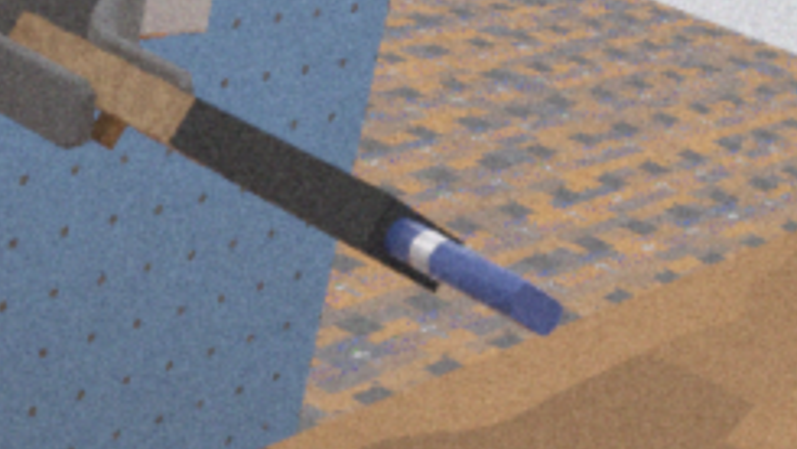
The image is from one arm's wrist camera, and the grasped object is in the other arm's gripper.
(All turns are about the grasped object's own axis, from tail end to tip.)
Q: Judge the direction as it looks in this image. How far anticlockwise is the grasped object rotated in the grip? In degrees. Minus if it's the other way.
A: -29
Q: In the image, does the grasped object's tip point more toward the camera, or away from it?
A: Toward
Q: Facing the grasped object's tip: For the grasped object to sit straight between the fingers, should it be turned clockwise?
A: No
